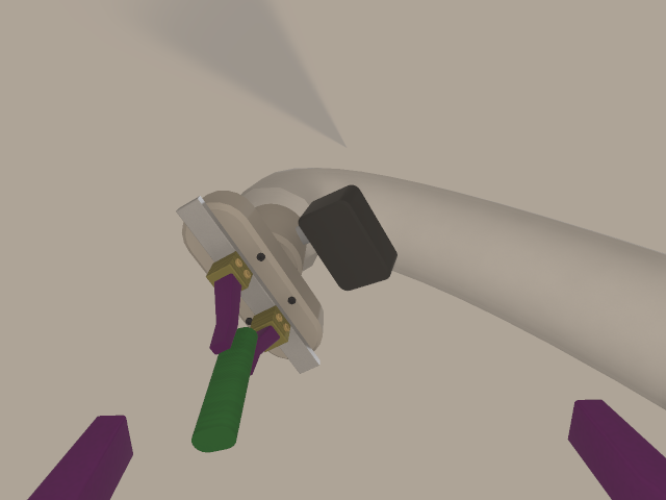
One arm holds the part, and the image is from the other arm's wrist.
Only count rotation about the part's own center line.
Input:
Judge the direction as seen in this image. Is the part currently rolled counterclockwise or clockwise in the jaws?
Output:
clockwise

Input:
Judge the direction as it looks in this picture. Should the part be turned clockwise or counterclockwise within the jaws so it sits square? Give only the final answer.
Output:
counterclockwise

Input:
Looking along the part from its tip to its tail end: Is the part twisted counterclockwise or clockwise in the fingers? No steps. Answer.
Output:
clockwise

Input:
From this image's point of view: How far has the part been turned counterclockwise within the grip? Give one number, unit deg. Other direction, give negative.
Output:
-16
